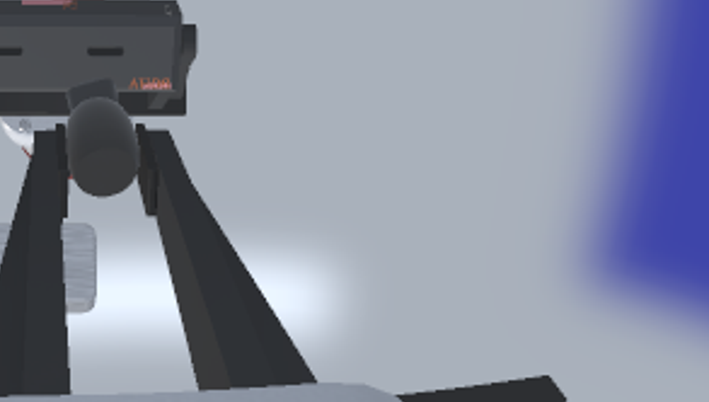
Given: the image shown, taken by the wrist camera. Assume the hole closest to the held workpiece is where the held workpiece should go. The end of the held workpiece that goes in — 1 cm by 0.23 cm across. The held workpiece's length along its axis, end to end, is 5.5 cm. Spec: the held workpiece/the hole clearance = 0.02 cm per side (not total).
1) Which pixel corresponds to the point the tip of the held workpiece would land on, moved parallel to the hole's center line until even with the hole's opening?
(87, 49)
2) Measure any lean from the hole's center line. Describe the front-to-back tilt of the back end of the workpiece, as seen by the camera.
Leaning toward the camera
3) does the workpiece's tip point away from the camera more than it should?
yes
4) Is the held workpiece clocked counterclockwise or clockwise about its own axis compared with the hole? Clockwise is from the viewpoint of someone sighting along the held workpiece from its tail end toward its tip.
counterclockwise
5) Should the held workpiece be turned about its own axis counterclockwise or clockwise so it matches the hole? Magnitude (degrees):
15.9 degrees clockwise
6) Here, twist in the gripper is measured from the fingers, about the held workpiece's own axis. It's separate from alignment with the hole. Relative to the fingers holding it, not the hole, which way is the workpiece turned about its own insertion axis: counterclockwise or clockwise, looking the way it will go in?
Counterclockwise
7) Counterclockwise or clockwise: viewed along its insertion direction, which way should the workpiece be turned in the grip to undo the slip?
It should be turned clockwise in the grip.
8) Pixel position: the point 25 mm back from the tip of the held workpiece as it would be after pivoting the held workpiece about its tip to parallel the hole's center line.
(93, 127)
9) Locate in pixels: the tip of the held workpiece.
(89, 81)
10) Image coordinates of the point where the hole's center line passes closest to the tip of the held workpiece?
(110, 84)
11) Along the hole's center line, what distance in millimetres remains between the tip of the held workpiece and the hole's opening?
21.7 mm
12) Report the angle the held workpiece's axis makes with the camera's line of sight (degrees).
19.2
